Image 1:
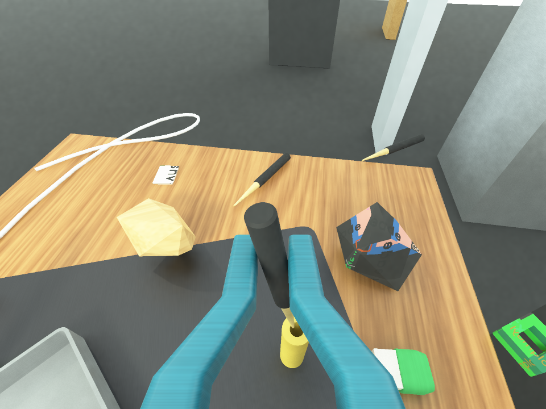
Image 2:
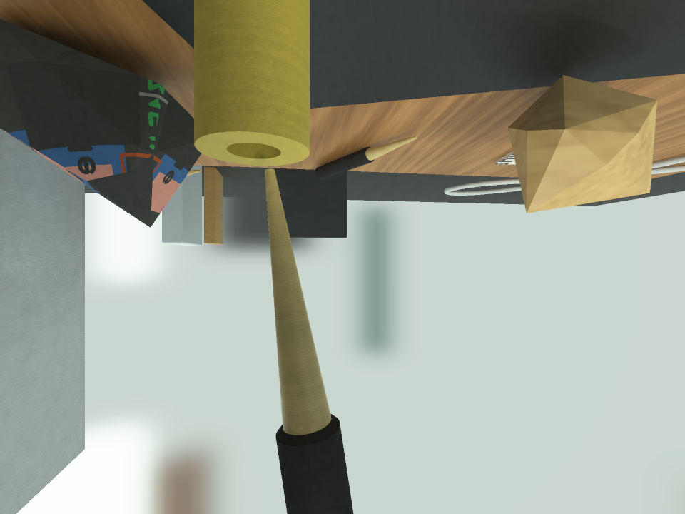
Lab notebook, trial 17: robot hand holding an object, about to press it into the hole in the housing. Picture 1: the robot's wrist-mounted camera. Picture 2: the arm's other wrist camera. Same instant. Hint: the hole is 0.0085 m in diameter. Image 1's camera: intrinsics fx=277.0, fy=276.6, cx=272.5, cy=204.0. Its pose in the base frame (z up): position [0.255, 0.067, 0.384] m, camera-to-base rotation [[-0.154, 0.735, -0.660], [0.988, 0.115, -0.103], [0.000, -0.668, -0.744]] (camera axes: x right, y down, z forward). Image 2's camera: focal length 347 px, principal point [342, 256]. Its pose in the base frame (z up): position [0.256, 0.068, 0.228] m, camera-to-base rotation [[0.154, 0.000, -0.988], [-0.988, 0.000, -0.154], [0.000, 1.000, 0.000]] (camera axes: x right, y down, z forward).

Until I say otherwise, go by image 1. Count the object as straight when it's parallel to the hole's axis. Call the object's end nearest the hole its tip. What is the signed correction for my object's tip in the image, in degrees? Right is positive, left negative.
-8°

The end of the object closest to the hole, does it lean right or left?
It leans right.

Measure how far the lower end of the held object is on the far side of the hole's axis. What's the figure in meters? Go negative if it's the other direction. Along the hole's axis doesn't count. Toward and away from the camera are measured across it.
0.000

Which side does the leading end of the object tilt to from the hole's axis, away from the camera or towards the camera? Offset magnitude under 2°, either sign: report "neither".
away

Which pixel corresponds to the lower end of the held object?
[293, 326]

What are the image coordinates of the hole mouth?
[296, 329]

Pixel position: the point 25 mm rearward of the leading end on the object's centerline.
[288, 311]

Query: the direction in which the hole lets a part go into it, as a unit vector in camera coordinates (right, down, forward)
[0.00, 0.67, 0.74]

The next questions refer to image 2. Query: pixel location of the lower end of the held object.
[269, 170]

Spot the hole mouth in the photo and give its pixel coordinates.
[254, 151]

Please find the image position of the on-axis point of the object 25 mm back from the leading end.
[292, 322]

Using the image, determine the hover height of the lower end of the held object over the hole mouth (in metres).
0.003

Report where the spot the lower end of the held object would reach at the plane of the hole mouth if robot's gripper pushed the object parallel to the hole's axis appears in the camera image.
[269, 152]

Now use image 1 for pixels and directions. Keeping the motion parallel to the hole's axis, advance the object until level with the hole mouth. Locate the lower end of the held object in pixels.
[292, 328]

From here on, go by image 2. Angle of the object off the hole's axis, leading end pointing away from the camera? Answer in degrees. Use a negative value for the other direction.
2

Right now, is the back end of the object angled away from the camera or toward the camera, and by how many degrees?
Toward the camera, 2 degrees
